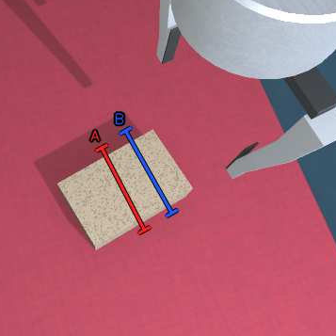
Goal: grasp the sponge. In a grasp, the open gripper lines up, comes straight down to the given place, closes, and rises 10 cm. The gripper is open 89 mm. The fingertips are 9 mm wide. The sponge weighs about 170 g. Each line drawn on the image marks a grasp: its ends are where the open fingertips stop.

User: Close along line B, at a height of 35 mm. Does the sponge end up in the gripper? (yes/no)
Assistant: no
